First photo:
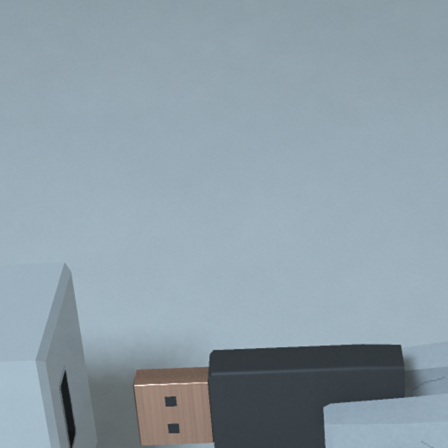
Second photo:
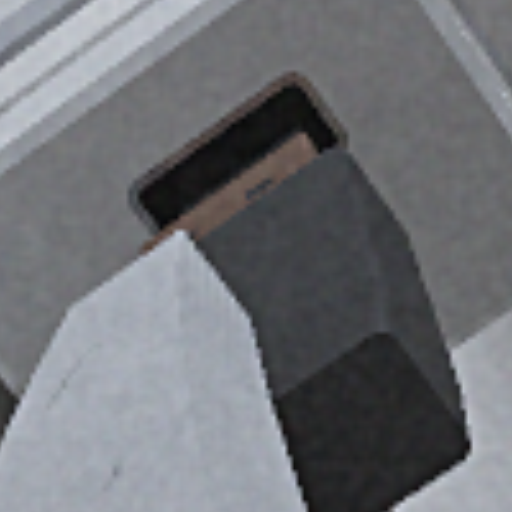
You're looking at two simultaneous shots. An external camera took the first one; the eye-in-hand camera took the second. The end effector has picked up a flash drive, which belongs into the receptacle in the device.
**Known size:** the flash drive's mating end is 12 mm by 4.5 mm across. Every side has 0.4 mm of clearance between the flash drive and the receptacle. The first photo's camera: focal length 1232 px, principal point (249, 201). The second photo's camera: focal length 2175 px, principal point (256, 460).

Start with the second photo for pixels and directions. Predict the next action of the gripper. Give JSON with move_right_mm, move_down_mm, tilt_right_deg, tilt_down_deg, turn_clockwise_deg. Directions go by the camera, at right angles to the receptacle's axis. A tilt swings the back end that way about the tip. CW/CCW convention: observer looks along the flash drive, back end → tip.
{"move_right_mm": 0.1, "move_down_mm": -0.2, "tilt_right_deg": 0, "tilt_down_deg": 0, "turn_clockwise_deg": 0}

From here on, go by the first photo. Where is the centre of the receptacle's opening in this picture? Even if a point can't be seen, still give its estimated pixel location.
(67, 410)

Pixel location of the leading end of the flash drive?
(137, 407)

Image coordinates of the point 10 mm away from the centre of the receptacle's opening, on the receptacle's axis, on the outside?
(129, 407)

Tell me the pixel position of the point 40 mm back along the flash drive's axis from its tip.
(388, 398)

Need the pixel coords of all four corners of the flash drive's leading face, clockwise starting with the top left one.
(135, 368), (142, 429), (140, 446), (132, 385)

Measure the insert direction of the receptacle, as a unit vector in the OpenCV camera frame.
[-1.00, 0.05, 0.04]

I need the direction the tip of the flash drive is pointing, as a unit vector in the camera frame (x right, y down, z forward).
[-1.00, 0.05, 0.04]

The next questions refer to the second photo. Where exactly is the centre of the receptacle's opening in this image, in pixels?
(237, 169)

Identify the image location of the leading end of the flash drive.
(241, 219)

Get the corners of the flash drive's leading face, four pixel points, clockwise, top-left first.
(137, 246), (302, 130), (346, 191), (182, 305)

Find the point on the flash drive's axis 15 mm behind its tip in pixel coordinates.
(249, 296)

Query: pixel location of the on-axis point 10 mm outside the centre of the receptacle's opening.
(242, 210)

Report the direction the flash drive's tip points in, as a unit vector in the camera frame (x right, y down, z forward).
[-0.03, -0.38, 0.93]

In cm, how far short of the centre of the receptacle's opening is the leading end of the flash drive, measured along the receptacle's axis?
1.12 cm

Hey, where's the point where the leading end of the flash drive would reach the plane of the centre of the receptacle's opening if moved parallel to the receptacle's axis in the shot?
(236, 172)

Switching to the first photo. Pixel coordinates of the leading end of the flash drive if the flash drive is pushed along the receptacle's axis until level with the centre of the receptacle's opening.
(68, 410)
